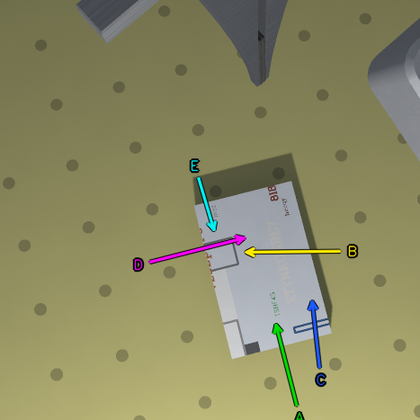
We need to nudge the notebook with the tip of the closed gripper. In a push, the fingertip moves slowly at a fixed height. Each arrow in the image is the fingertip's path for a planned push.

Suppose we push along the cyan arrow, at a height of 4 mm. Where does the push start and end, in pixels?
From (198, 178) to (213, 229)

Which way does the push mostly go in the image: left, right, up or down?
down

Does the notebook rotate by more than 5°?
Yes.
